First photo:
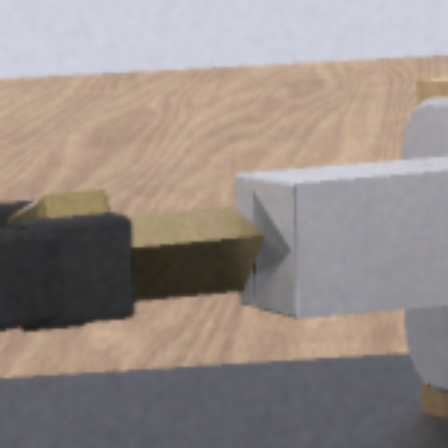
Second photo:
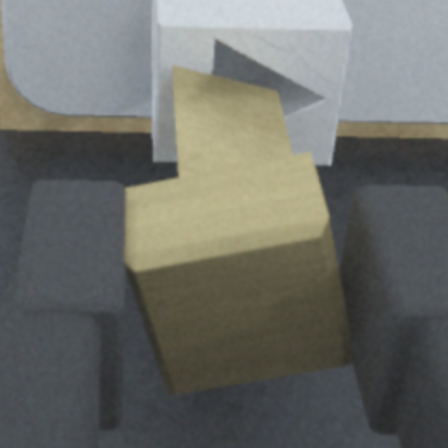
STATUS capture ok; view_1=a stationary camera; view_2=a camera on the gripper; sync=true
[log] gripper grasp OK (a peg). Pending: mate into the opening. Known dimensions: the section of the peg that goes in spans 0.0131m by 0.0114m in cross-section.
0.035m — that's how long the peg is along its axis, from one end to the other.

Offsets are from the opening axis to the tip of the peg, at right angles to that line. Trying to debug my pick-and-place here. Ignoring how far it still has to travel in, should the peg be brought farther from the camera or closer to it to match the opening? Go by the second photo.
Farther
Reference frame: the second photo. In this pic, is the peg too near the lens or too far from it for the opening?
Too near
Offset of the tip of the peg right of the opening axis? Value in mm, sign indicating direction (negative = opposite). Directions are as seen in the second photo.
-4.1
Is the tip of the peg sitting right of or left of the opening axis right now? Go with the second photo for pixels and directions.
Left
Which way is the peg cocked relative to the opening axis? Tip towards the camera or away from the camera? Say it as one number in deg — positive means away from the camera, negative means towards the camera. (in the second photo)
0
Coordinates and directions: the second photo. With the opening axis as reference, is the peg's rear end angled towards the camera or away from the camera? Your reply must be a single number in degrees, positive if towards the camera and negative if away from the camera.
0
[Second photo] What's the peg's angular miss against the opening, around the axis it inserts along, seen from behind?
15 degrees counterclockwise
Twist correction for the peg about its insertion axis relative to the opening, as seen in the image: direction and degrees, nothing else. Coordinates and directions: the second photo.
clockwise 15°
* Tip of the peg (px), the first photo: (246, 244)
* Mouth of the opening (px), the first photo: (265, 245)
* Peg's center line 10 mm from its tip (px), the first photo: (184, 250)
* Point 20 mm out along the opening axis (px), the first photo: (139, 256)
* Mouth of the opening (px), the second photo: (248, 98)
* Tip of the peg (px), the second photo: (215, 103)
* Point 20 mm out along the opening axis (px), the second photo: (268, 202)
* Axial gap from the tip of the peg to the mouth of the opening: 1.3 mm
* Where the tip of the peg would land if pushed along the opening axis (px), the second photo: (214, 98)
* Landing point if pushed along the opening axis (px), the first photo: (254, 243)
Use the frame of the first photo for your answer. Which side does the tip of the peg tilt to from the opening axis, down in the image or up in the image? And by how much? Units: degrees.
0°
